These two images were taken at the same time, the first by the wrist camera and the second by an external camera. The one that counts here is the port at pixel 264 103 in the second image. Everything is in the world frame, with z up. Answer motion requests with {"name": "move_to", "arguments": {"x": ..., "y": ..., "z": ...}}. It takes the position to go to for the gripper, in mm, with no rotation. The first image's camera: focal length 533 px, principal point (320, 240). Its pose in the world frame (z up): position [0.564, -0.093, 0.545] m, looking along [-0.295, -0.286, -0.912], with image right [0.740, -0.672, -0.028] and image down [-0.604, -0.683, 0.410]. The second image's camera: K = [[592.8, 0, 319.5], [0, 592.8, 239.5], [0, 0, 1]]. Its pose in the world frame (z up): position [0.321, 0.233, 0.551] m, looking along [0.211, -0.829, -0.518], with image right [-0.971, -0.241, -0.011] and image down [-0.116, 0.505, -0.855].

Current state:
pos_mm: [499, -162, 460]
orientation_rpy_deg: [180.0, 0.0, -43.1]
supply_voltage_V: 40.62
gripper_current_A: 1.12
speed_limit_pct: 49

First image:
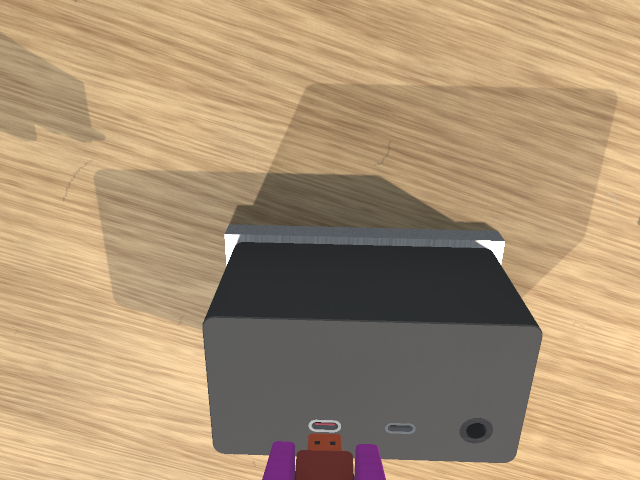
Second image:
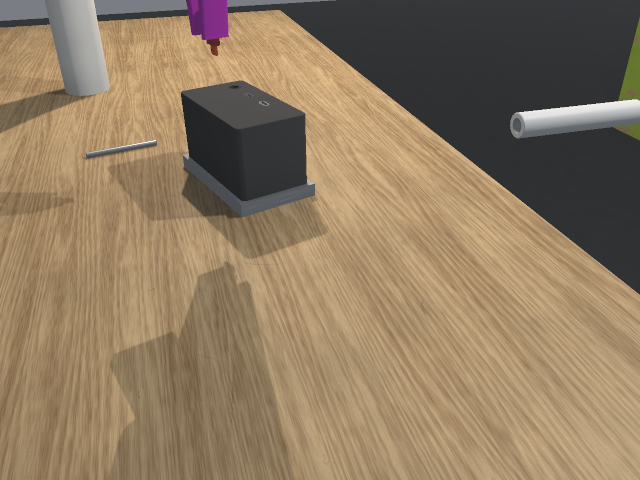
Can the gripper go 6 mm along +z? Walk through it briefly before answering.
Now at [499, -162, 460]
Move by [0, 0, 6]
x: 499 + 0 = 499
y: -162 + 0 = -162
z: 460 + 6 = 466
Final answer: {"name": "move_to", "arguments": {"x": 499, "y": -162, "z": 466}}
